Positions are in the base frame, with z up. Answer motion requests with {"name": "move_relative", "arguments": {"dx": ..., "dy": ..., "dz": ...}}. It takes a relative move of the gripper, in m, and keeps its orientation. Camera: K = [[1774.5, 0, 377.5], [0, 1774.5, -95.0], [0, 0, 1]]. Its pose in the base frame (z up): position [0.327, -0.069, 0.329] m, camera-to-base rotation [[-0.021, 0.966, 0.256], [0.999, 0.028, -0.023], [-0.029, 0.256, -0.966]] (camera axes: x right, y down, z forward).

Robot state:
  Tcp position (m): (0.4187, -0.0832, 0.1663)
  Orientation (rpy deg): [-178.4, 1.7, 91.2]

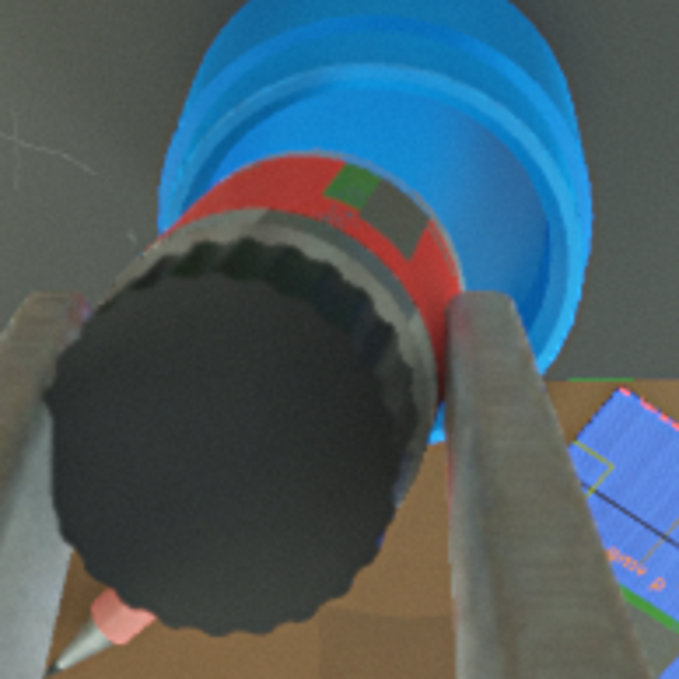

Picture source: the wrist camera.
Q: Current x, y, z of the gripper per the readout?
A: (0.4187, -0.0832, 0.1663)
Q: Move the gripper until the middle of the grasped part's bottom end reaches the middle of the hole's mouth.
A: {"name": "move_relative", "arguments": {"dx": 0.0008, "dy": 0.0057, "dz": -0.0094}}
